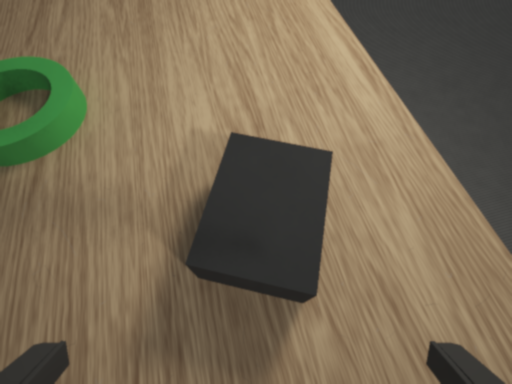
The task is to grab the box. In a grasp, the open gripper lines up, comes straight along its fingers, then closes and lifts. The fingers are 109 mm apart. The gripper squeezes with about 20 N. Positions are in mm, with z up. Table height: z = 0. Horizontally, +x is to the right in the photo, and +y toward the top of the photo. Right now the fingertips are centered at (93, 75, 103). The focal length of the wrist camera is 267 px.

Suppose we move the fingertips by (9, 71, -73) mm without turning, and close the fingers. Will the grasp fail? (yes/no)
no

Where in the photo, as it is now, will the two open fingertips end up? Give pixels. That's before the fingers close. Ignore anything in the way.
(182, 221) and (345, 222)

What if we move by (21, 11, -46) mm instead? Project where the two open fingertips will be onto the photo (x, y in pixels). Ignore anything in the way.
(179, 318) and (406, 318)

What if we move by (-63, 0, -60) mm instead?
(12, 344) and (232, 344)

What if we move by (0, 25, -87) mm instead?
(164, 297) and (335, 297)

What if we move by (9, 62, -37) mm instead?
(166, 211) and (369, 213)

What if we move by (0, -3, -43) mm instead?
(125, 355) and (372, 355)
